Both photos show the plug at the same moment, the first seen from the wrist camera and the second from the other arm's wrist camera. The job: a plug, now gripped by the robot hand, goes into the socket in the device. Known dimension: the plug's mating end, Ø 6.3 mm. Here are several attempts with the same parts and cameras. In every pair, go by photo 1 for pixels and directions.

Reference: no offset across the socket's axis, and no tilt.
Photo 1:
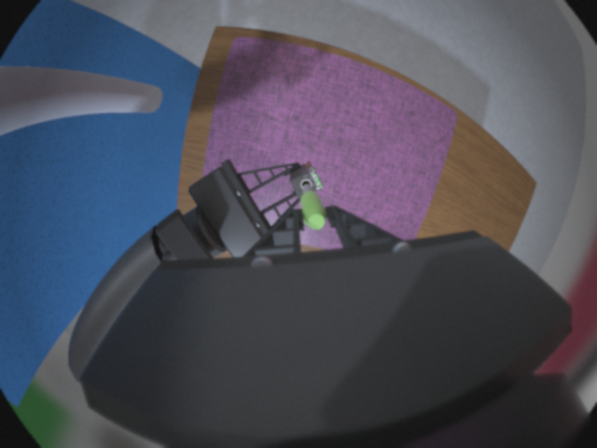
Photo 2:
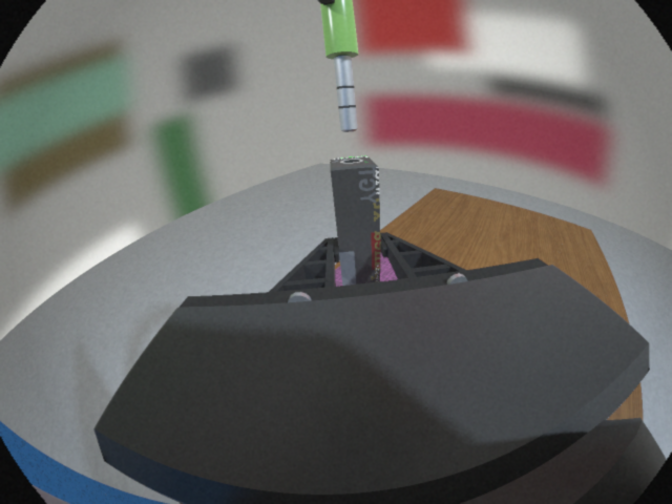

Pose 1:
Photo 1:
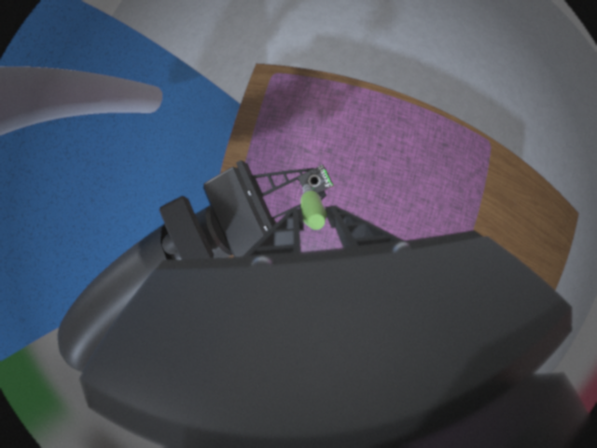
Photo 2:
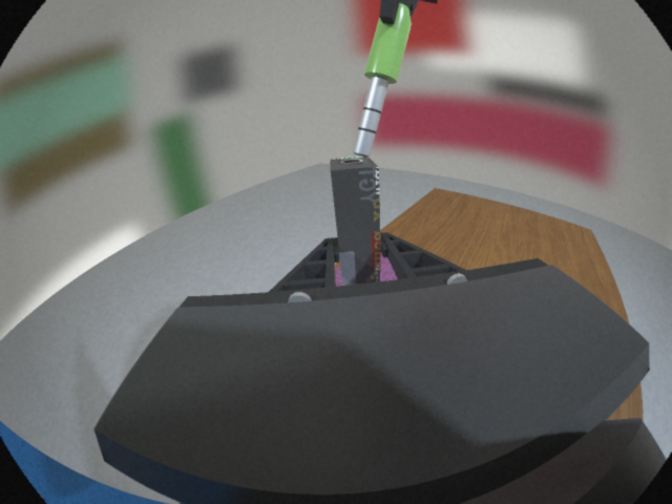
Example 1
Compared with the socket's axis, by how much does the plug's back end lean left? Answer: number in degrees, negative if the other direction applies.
-12
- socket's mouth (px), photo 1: (314, 180)
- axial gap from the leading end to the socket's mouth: 2.8 mm

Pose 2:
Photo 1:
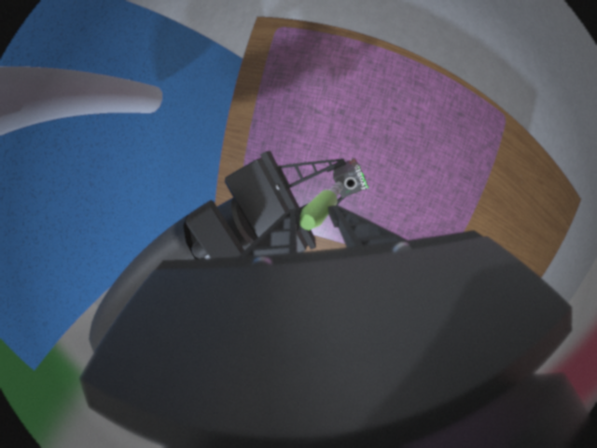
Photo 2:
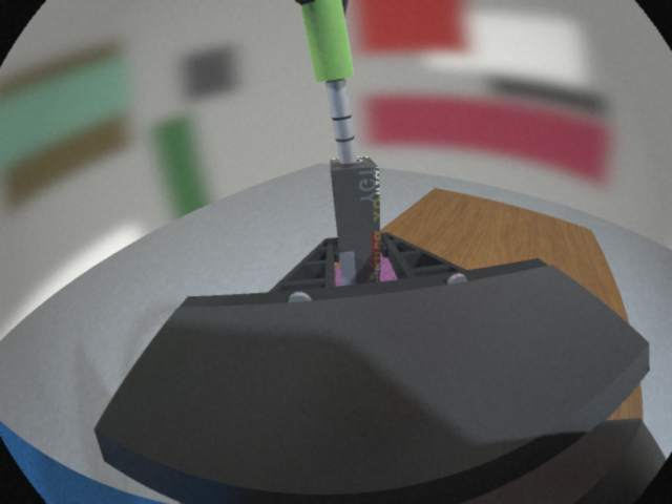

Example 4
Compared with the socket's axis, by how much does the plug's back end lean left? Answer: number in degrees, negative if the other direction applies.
14
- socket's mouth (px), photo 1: (350, 183)
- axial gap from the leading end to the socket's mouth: 1.0 mm

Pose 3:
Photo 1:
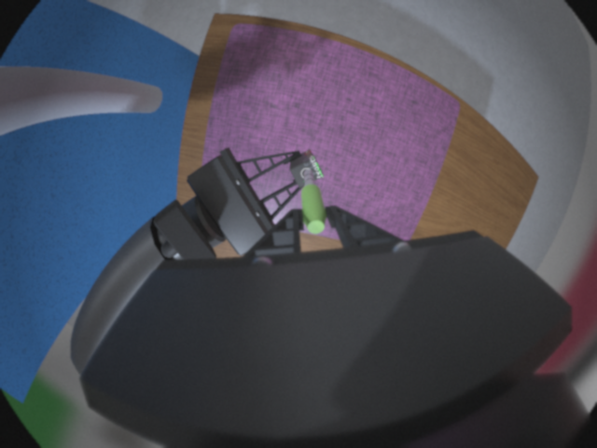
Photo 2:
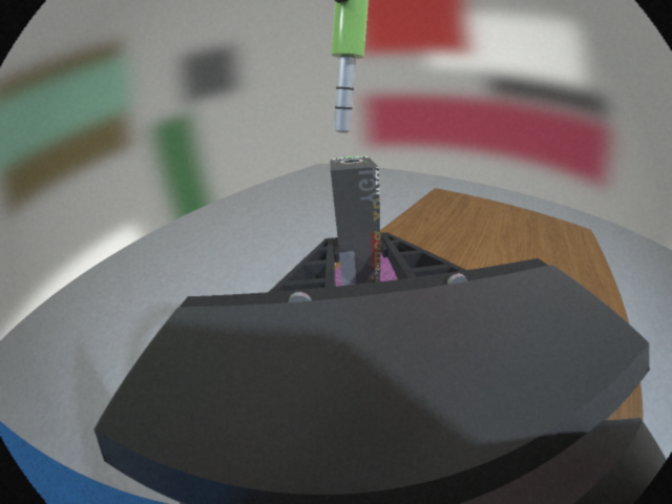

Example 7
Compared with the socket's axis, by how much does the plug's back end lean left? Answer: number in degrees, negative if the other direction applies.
0
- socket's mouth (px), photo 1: (306, 173)
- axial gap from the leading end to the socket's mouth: 11.5 mm

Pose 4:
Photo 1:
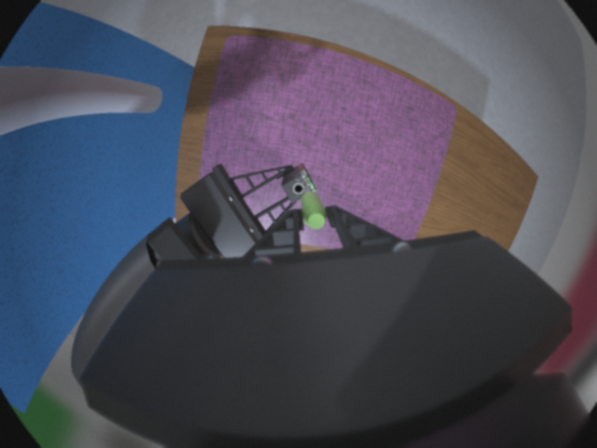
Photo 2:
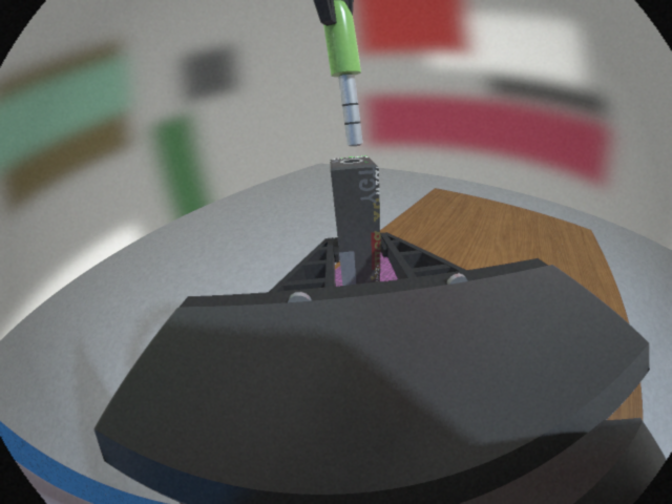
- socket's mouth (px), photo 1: (298, 188)
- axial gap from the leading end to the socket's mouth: 5.2 mm
